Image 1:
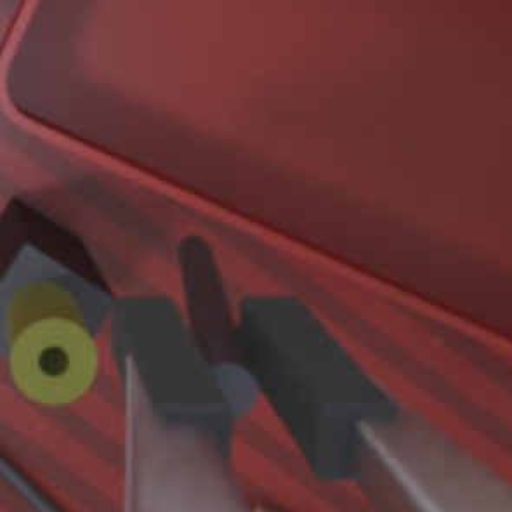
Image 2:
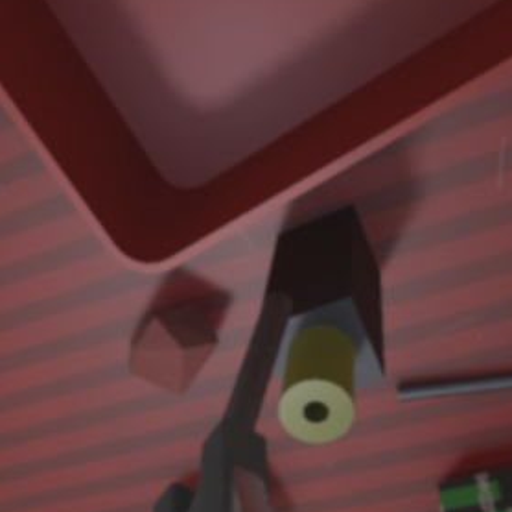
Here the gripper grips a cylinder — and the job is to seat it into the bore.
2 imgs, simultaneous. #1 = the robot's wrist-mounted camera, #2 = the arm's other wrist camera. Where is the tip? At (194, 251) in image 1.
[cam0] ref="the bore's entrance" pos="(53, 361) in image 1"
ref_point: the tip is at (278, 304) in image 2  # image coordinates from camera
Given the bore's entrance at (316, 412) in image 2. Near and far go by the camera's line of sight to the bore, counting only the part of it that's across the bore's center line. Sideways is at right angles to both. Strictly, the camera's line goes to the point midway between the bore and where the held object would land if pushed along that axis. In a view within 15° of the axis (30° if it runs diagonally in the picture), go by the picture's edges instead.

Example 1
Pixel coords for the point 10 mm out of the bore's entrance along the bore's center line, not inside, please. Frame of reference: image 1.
(59, 382)
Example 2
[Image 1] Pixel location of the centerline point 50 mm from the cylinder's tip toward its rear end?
(220, 357)
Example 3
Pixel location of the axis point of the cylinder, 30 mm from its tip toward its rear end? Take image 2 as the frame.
(242, 411)
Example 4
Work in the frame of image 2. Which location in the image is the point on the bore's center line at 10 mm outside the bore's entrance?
(313, 437)
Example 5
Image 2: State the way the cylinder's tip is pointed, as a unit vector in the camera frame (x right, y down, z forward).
[0.28, -0.70, 0.66]
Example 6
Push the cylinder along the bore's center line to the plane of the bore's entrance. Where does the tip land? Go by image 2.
(284, 274)
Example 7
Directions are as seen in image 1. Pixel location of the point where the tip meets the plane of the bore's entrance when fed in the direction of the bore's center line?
(174, 233)
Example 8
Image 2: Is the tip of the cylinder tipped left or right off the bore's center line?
Right
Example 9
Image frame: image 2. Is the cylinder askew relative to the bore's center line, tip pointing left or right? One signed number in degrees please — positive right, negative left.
6
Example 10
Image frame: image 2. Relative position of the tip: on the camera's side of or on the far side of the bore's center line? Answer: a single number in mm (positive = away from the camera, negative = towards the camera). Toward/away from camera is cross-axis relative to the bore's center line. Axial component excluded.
-32.1
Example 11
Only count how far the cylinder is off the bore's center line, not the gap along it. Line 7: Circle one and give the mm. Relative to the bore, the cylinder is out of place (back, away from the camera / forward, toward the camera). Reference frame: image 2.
Forward, toward the camera, 32.1 mm
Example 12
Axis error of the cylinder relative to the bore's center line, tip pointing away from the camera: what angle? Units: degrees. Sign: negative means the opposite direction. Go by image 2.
-11
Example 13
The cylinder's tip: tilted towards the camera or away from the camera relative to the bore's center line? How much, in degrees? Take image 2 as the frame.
Towards, 11°
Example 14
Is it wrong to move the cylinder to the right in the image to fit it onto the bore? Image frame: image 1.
Yes
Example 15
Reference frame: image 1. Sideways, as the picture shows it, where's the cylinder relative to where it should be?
Too far right
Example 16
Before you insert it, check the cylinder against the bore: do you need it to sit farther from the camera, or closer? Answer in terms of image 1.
Farther
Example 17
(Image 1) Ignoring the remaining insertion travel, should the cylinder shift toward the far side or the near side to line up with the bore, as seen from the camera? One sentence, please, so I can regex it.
It should shift toward the far side.
